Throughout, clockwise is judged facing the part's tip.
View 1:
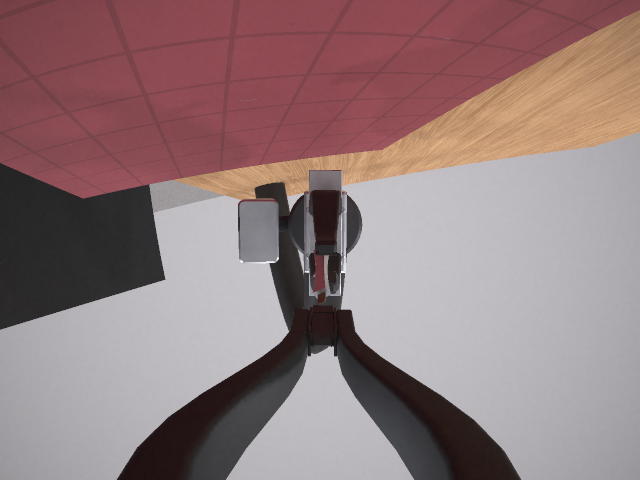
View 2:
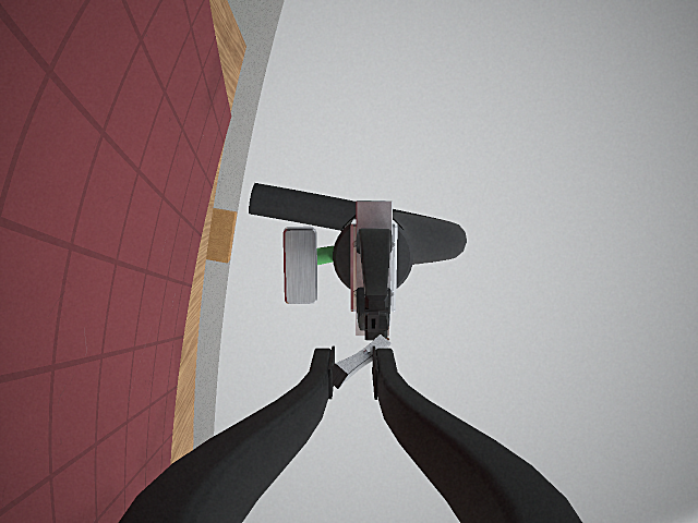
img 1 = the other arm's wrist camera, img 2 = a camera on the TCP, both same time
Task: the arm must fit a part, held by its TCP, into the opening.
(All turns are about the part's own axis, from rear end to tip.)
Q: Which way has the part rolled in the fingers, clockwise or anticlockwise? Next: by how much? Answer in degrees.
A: 31 degrees anticlockwise
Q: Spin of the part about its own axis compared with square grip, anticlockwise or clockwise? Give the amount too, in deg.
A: 31 degrees anticlockwise
